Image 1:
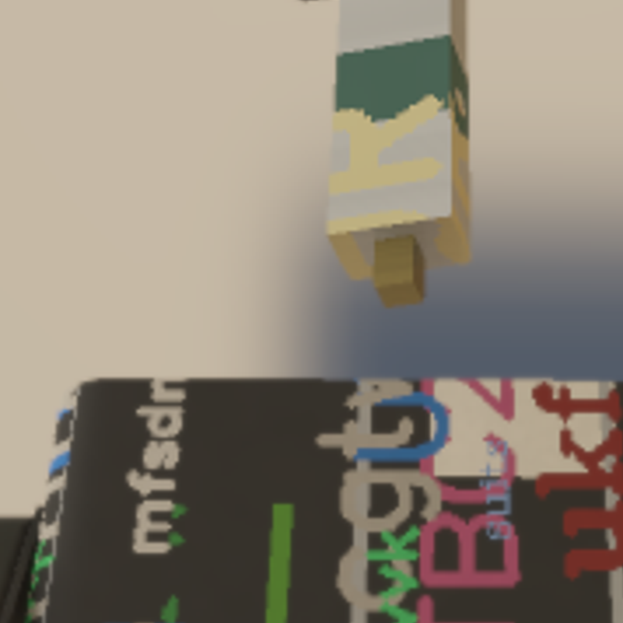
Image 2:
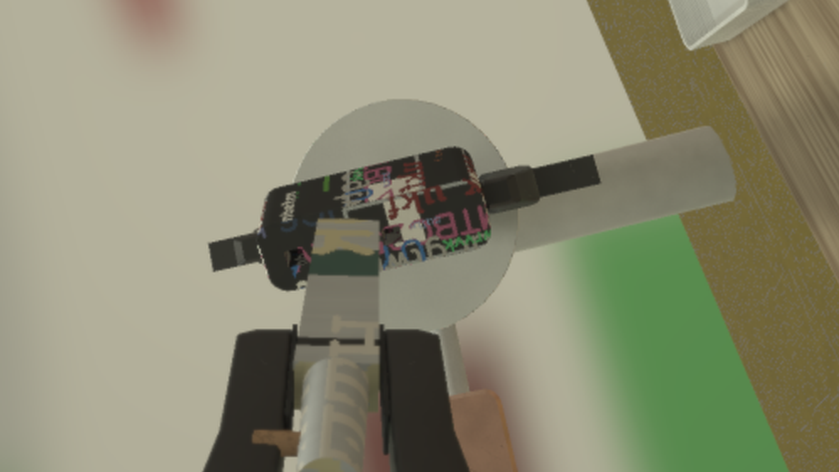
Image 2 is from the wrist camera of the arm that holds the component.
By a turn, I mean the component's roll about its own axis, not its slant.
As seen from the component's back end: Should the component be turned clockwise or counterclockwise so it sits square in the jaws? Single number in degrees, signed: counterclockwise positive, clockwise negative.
0
